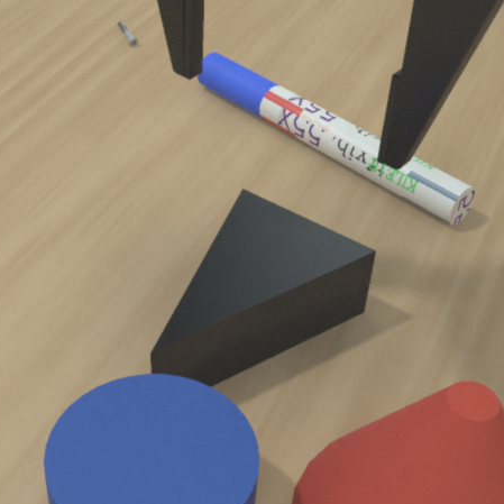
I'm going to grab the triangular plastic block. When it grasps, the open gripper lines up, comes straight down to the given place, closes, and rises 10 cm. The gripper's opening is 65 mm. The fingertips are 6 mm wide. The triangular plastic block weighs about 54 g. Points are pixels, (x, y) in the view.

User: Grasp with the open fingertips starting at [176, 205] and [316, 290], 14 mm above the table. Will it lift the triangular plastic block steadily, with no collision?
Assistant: No.
